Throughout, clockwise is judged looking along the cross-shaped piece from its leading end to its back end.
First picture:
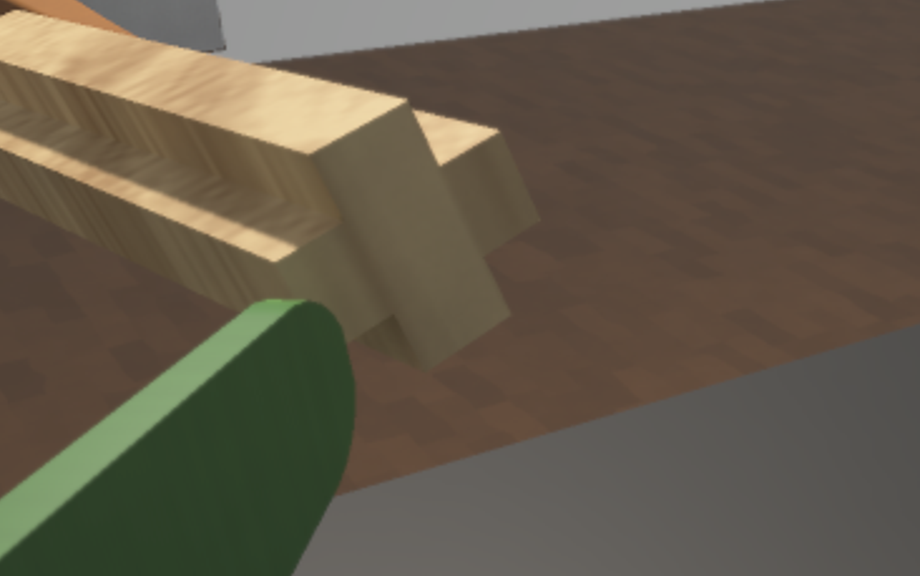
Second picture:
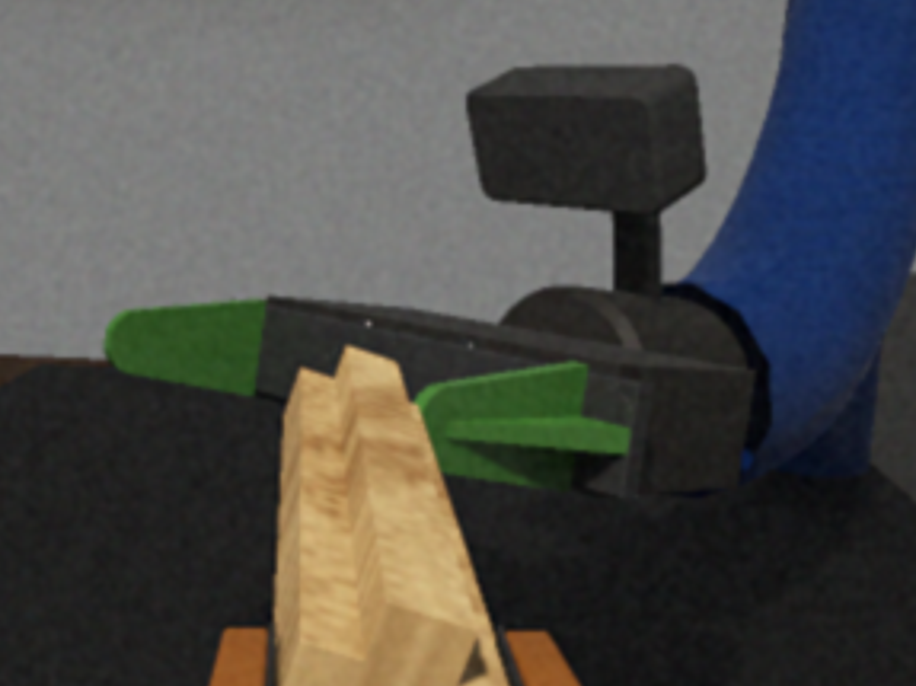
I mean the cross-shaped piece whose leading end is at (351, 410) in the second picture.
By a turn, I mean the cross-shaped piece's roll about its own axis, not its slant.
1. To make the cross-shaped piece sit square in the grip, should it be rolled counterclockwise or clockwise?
Clockwise
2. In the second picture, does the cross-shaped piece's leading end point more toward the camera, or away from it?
Away
